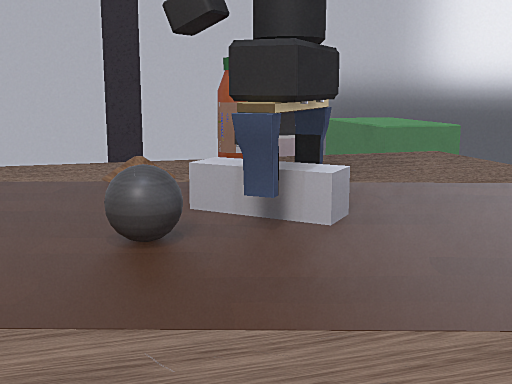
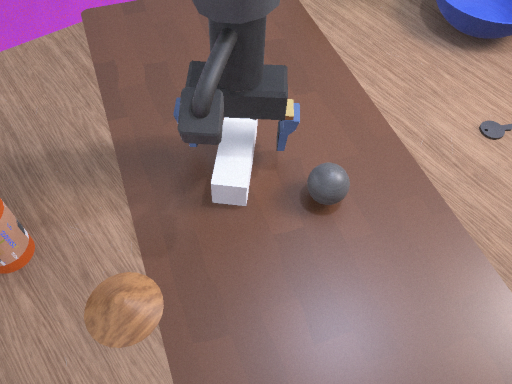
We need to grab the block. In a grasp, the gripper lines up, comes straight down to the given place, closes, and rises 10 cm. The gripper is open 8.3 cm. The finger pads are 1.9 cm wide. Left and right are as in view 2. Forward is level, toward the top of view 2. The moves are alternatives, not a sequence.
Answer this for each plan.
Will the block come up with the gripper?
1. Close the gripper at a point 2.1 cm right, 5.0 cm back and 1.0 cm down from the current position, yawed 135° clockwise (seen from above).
No
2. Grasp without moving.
Yes
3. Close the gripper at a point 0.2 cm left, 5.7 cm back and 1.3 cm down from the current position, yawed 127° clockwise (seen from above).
No
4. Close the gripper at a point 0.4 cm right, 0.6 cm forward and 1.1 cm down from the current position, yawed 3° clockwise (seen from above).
Yes
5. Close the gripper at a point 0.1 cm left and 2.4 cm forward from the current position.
Yes
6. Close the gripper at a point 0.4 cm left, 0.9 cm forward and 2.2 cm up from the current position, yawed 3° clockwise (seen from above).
No
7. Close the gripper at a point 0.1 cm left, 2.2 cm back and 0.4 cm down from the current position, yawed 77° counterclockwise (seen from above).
No
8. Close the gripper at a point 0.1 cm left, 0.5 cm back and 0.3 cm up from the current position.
Yes
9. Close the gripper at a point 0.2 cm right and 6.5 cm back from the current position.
Yes
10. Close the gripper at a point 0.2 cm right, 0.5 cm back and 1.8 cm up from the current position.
No
